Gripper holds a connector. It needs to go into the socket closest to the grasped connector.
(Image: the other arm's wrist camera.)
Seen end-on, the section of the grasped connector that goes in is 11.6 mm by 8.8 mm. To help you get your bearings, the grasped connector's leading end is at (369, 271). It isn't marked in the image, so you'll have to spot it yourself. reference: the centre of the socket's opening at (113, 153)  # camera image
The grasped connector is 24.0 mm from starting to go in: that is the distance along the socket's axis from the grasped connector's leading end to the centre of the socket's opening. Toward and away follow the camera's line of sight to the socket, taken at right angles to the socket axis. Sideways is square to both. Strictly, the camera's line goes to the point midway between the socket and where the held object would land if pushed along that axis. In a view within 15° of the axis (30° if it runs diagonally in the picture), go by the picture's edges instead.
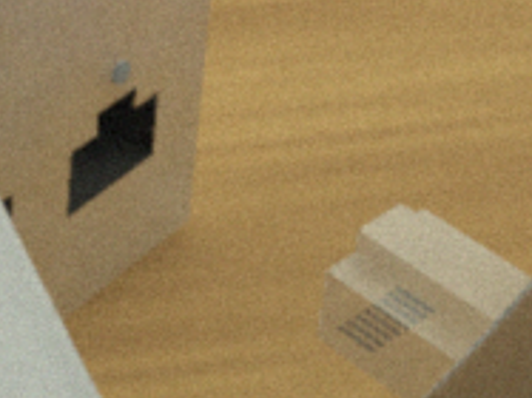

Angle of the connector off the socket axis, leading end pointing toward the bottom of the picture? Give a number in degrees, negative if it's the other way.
-5
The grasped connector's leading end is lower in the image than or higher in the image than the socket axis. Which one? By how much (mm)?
1.6 mm higher
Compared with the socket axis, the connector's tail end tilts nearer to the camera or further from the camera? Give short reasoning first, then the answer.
If it were straight, the connector would be seen about 70° from end-on
It's seen about 65° from end-on
Its tail end leans 70 - 65 = 5° nearer to the camera, so its leading end points further from the camera
So: nearer
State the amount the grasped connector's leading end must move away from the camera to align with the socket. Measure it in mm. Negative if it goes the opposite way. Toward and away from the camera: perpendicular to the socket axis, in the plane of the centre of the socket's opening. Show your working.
Leading end at (369, 271), socket at (113, 153)
Gap along the axis ≈ 24.0 mm
Pushed straight in, it lands at (125, 138)
Its miss has a component of 3.5 px further from the camera
Scale that way ≈ 5.54 px/mm
Offset = 3.5 / 5.54 = 0.6 mm
So: -0.6
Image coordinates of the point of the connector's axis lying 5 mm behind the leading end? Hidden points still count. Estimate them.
(420, 306)
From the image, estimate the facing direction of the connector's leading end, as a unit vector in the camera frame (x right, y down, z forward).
[-0.65, -0.37, 0.67]
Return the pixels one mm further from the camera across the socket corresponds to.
5.6
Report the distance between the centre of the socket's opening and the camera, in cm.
17.1 cm
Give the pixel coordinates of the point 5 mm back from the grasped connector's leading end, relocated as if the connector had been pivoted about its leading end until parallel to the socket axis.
(425, 301)
